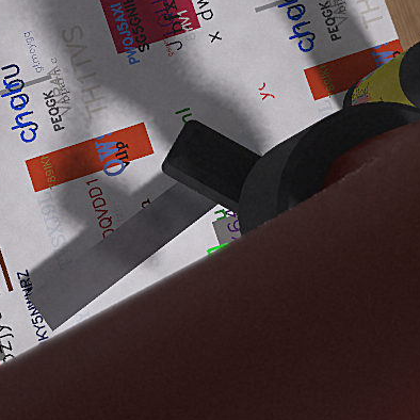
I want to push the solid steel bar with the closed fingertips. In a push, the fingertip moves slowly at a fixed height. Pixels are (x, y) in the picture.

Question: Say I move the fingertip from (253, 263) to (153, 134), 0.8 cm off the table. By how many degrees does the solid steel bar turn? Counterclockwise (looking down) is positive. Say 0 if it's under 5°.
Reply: 39
